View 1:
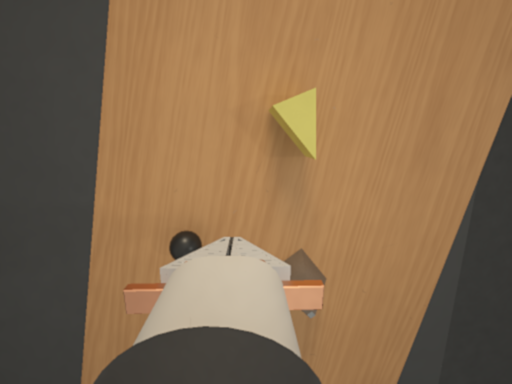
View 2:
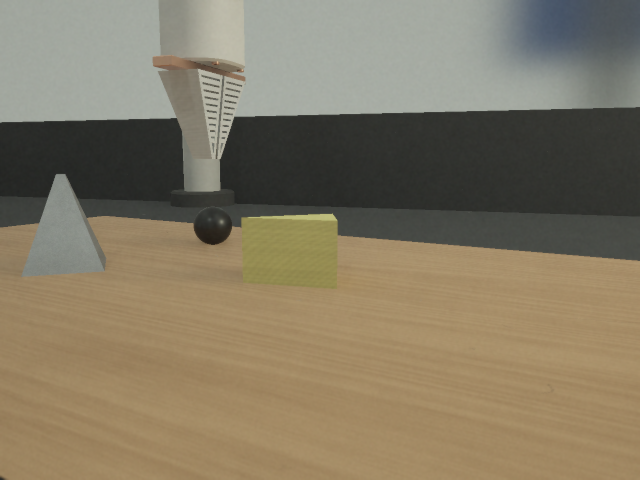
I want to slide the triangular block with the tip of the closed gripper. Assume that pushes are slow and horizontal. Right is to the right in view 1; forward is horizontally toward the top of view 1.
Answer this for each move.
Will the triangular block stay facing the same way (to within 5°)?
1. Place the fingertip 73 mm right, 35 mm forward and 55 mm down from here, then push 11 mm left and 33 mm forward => Yes.
